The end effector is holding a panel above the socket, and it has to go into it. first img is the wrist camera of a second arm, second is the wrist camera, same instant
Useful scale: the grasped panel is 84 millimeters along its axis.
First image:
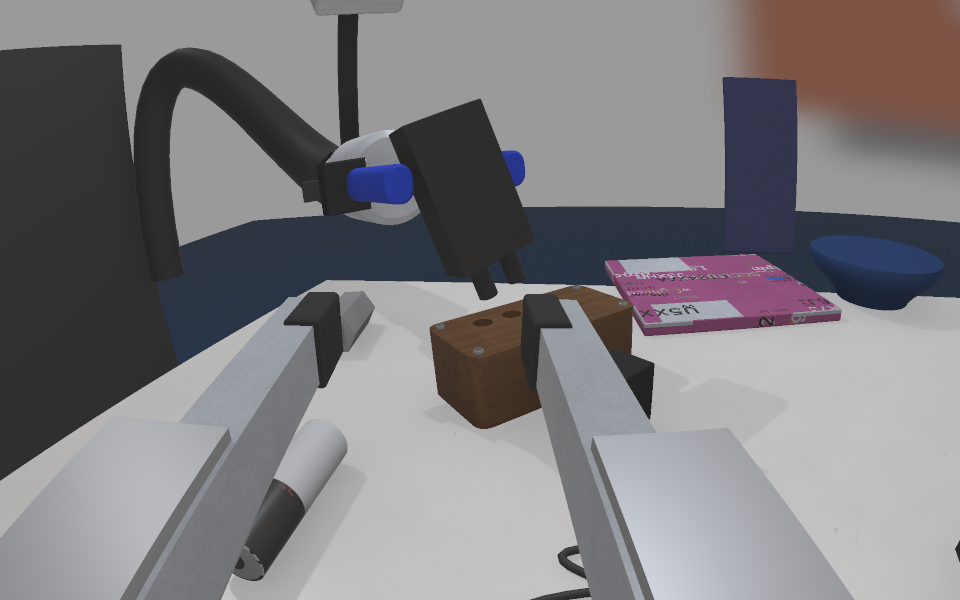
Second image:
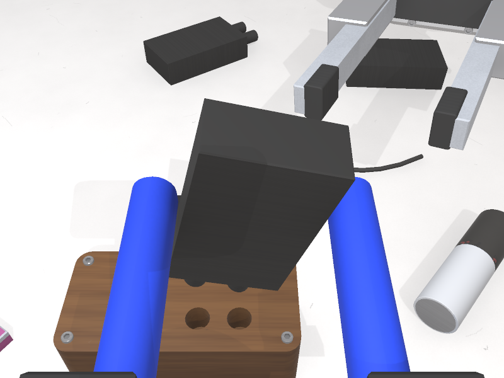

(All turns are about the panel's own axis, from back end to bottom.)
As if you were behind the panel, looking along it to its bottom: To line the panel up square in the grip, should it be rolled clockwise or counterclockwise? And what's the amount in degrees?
Counterclockwise, 1.1°
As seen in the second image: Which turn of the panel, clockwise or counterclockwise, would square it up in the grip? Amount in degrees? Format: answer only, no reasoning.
Counterclockwise, 1.1°
